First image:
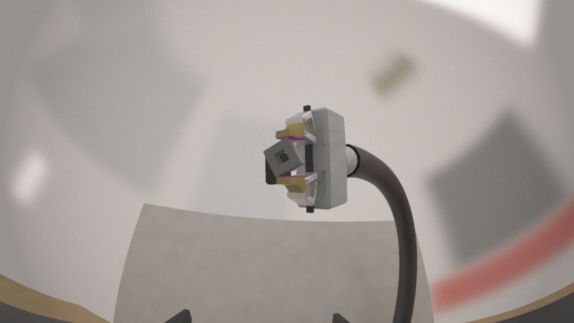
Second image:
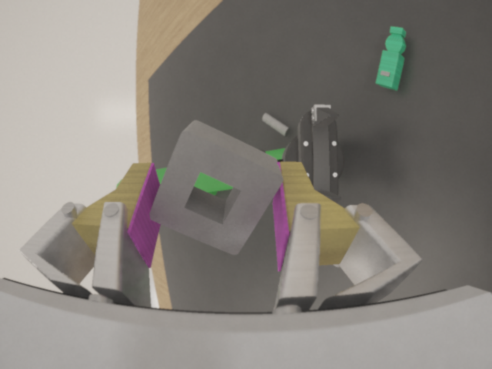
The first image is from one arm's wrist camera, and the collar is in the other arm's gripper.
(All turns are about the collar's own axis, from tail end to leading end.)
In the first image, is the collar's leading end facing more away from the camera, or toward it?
toward

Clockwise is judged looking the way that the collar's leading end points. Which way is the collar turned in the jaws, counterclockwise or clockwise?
clockwise

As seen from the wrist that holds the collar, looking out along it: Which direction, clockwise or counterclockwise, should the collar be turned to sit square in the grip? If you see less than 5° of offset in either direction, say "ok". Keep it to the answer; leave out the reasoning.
counterclockwise
